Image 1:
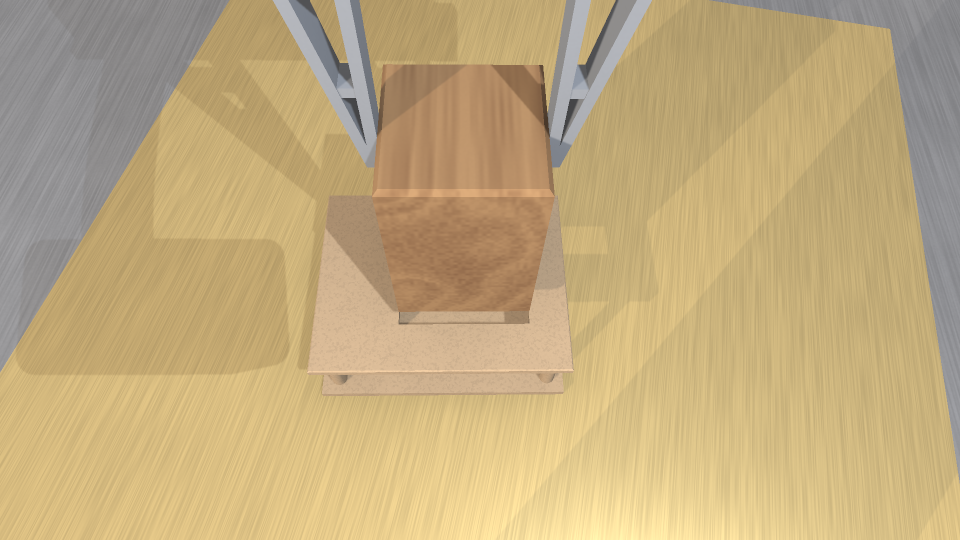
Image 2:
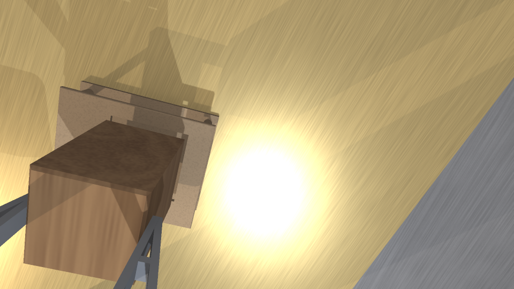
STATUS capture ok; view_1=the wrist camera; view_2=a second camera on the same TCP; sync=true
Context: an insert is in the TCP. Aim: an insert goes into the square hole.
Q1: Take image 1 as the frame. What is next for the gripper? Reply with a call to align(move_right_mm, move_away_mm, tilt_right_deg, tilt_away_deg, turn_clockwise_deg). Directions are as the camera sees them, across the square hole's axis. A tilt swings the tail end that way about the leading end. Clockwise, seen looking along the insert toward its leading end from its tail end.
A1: align(0.0, -0.3, 0, 0, 0)
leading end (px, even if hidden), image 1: (464, 256)
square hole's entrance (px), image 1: (464, 266)
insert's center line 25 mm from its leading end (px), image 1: (463, 213)
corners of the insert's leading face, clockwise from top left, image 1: (408, 208), (519, 208), (525, 309), (403, 309)
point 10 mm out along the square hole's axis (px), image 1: (463, 251)
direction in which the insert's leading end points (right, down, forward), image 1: [-0.02, 0.47, 0.88]
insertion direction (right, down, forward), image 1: [-0.02, 0.47, 0.88]
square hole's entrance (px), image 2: (143, 160)
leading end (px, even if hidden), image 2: (140, 164)
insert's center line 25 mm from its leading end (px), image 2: (123, 184)
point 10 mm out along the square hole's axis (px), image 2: (138, 167)
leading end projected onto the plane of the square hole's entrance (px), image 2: (144, 160)
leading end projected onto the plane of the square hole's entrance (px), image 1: (464, 265)
